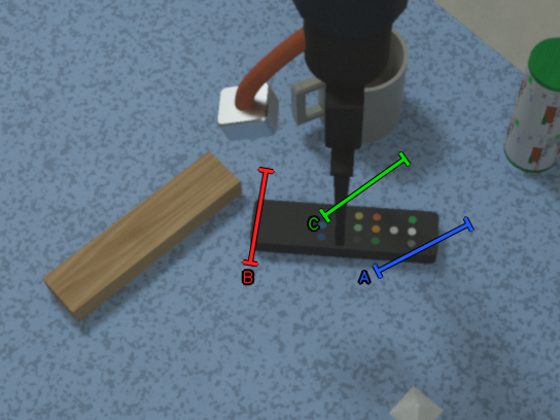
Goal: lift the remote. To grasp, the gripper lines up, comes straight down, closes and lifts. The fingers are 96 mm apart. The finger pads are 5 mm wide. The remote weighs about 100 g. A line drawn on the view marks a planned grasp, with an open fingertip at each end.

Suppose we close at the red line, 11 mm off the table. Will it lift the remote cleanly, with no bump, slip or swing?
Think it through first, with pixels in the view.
Open fingertips: (250, 263) and (266, 170)
Way in: clear.
The fingers overlap it by 6 mm from their tips.
Width at the pads: 44 mm
Once gripped, the pads press on it head-on.
Weight: about 100 g
Center of mass: (344, 231), 79 mm horizontally from the middle of where it's gripped
The pads can hold that.
Answer: Yes.
